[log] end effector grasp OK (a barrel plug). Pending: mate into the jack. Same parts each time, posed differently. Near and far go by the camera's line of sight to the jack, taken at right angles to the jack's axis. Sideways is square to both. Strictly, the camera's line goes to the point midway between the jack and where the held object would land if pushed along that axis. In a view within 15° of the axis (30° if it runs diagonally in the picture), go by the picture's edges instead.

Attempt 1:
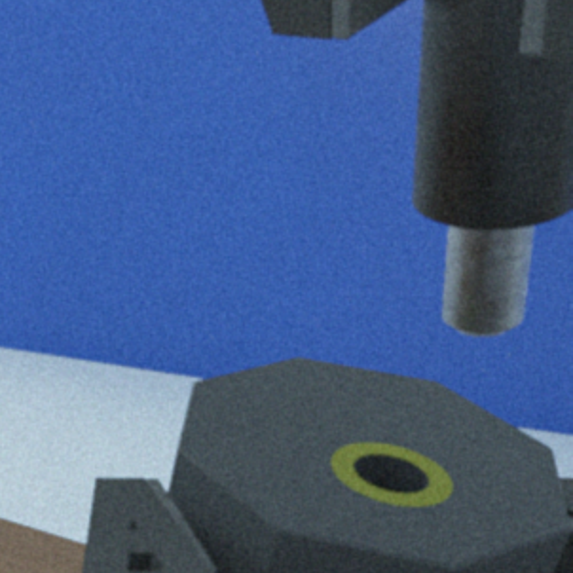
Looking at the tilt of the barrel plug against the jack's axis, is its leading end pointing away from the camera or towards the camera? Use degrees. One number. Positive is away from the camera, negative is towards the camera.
+9
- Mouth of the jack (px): (391, 473)

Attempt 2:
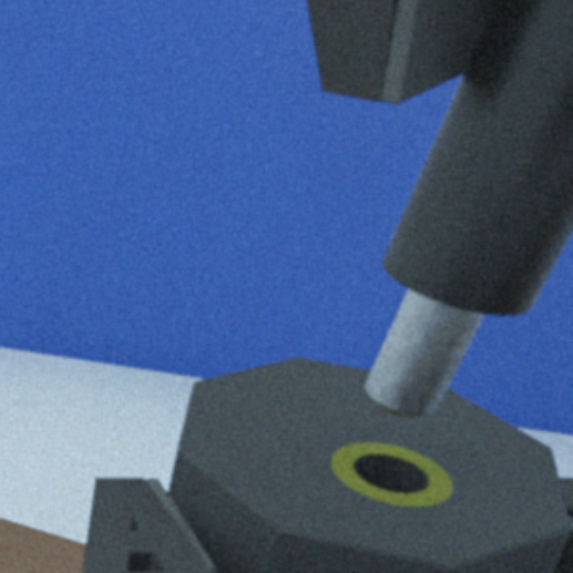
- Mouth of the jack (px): (391, 473)

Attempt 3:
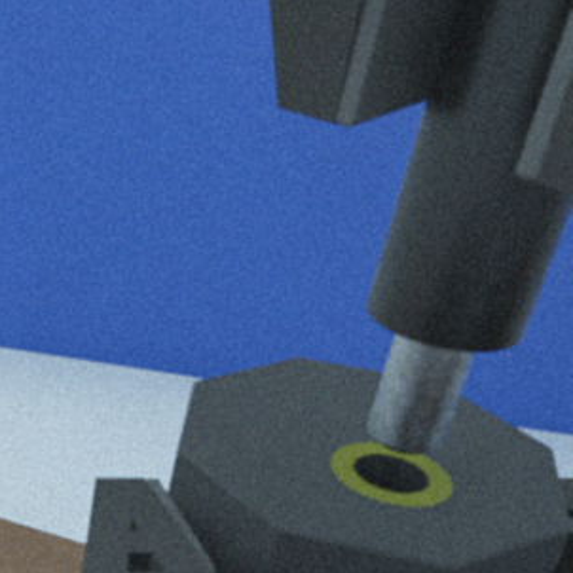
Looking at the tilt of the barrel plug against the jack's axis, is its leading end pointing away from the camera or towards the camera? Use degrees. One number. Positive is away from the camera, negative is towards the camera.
0
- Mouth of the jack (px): (391, 473)
